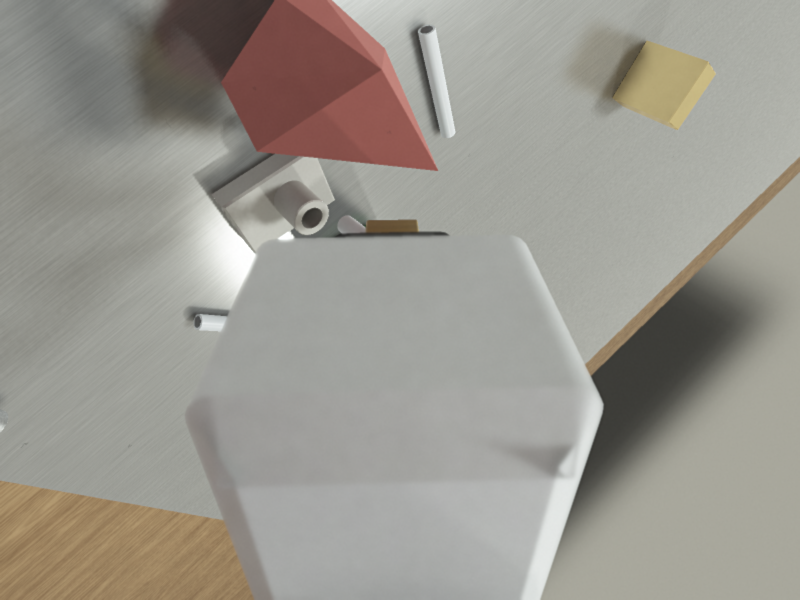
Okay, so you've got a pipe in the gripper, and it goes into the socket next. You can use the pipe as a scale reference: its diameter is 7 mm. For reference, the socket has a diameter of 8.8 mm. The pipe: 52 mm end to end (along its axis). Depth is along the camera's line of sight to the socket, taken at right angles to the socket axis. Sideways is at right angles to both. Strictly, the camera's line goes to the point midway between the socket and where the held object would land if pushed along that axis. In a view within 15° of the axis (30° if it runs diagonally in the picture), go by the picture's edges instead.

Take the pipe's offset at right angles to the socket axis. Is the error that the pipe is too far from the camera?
Yes
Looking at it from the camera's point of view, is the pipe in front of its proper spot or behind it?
behind
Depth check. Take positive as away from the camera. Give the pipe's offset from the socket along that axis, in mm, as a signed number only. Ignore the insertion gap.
+5
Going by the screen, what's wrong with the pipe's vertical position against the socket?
It's high
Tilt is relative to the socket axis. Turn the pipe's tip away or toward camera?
toward
